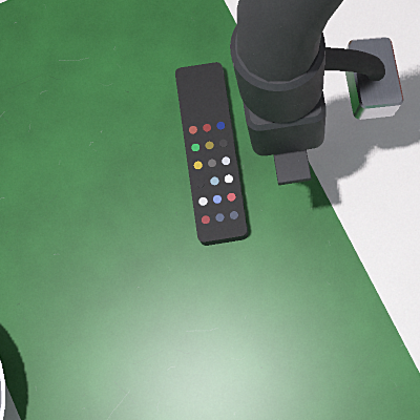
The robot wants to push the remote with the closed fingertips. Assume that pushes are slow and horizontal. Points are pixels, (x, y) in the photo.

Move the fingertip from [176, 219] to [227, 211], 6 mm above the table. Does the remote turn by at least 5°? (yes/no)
yes
